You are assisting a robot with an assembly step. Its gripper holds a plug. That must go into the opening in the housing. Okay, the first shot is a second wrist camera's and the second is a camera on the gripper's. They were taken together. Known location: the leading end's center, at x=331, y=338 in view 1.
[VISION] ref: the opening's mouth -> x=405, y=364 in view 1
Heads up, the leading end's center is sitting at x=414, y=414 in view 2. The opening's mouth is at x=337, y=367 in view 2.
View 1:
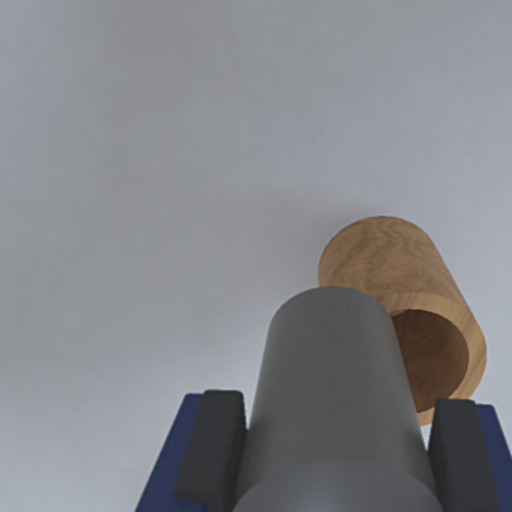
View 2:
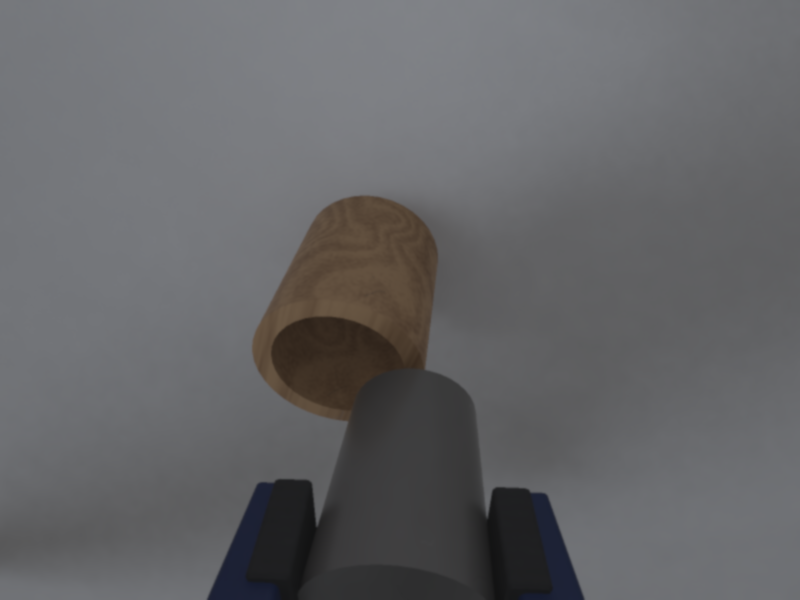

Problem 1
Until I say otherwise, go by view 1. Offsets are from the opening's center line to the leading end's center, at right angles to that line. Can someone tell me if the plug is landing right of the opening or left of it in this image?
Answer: It's landing left of it.

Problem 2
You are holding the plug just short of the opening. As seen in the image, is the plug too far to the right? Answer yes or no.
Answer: No
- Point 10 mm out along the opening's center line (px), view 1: x=414, y=394

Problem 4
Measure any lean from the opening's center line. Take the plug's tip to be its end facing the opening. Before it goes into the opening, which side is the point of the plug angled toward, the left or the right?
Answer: It's angled toward the right.

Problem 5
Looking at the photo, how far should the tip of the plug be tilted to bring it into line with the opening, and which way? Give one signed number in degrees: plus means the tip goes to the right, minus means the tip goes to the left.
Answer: -3°

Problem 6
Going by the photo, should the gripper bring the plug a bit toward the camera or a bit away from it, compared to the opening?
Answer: A bit away from the camera, 13 mm.

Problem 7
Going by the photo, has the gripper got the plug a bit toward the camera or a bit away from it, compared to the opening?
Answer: A bit toward the camera, 13 mm.
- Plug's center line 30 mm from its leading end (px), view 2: x=402, y=538
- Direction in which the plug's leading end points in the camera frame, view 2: [0.09, -0.56, 0.82]
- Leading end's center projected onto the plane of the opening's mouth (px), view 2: x=415, y=403
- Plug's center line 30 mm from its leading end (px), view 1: x=334, y=456

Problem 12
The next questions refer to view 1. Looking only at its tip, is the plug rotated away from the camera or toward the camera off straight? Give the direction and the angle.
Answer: Toward the camera, 5°

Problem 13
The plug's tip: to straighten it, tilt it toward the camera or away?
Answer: Away, by 5°.
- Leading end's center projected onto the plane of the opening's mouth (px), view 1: x=330, y=330
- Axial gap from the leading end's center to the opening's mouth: 3 mm
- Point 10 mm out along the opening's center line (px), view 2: x=327, y=402
